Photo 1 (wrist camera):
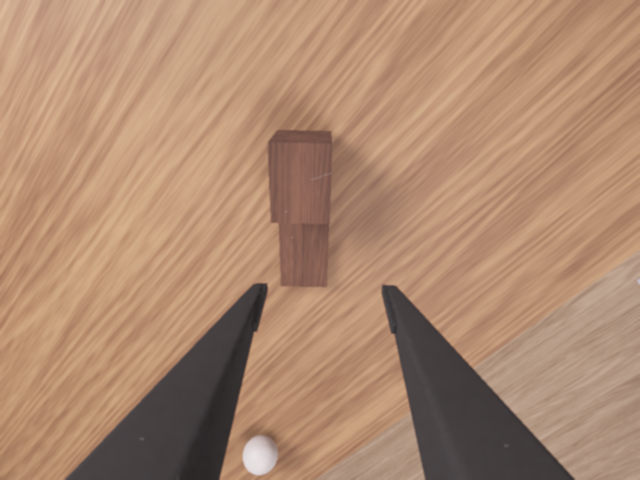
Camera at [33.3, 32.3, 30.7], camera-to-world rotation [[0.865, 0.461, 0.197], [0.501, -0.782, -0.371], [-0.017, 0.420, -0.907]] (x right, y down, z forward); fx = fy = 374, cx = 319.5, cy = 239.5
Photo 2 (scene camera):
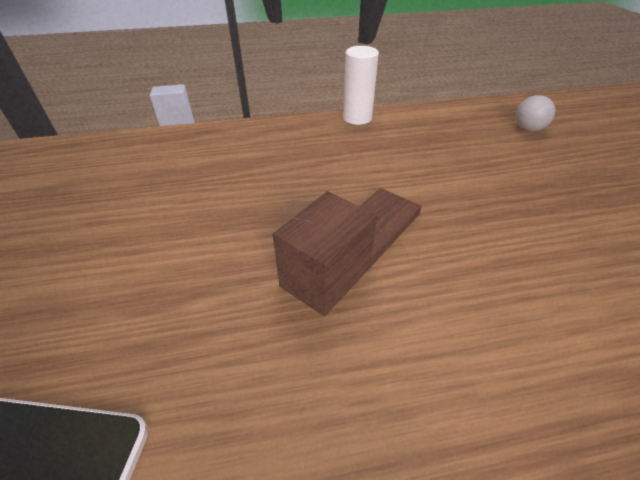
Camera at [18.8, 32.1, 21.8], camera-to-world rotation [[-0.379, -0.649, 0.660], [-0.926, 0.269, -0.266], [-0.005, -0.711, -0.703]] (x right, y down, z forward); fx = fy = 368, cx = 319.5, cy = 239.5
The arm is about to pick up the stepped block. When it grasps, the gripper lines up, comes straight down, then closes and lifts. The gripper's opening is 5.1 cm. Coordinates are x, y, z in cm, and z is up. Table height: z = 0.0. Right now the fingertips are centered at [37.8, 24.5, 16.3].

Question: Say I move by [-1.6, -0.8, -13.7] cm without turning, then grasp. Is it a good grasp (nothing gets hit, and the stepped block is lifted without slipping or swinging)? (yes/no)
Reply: yes

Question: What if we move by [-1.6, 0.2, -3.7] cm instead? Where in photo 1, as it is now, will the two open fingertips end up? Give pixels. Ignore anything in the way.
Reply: [252, 233] and [348, 234]

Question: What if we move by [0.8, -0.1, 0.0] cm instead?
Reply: [281, 296] and [394, 297]

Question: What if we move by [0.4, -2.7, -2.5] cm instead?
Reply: [258, 302] and [353, 303]

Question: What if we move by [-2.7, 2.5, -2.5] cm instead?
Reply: [249, 194] and [357, 195]

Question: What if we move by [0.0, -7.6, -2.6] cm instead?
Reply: [215, 357] and [301, 358]

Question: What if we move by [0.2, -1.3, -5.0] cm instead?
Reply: [272, 259] and [360, 260]

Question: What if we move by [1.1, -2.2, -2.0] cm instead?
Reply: [273, 305] and [370, 306]

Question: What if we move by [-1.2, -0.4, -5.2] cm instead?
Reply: [259, 235] and [348, 236]
